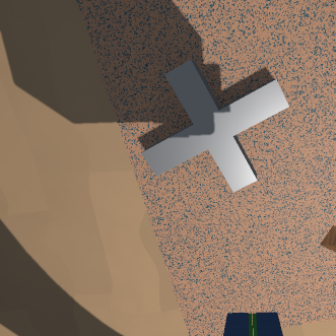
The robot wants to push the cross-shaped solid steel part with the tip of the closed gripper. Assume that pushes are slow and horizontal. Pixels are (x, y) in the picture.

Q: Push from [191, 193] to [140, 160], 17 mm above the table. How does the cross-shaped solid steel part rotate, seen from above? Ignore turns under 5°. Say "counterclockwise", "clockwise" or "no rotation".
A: clockwise
